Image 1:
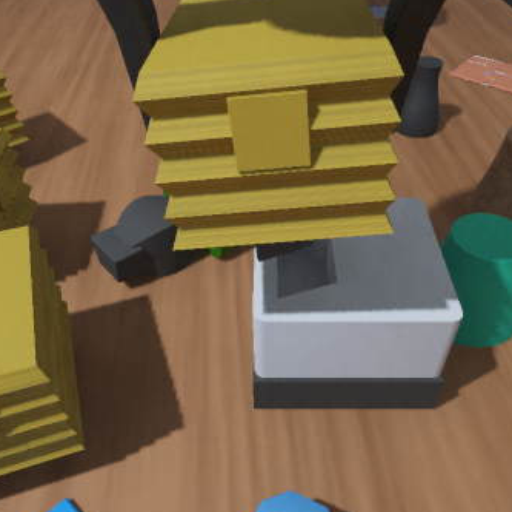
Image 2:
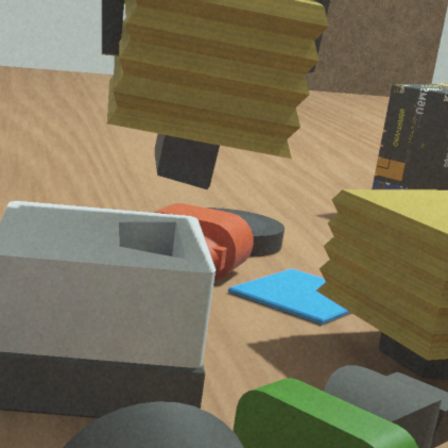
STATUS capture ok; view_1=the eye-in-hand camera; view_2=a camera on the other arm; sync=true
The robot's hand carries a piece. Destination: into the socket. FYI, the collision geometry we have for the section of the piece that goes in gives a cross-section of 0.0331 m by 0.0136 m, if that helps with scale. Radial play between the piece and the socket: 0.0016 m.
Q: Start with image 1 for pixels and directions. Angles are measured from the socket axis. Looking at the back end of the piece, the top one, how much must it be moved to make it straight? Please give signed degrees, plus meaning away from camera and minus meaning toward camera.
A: -4°
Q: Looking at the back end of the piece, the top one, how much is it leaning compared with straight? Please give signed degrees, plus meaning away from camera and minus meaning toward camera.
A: +4°
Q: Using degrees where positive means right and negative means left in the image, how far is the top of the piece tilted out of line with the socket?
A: -6°
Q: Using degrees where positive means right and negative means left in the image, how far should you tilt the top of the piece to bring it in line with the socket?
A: 6°
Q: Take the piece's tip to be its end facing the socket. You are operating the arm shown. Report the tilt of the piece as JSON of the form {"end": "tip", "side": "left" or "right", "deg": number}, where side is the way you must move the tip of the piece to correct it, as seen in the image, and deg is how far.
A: {"end": "tip", "side": "left", "deg": 6}
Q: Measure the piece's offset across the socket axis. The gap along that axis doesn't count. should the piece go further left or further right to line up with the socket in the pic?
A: further right
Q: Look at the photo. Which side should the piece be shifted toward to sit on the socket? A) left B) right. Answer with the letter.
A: B
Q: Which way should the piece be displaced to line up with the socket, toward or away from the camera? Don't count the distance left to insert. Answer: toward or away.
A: away
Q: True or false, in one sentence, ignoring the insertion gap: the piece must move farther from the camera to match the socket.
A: True, it must move farther from the camera.
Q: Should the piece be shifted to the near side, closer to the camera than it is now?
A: No
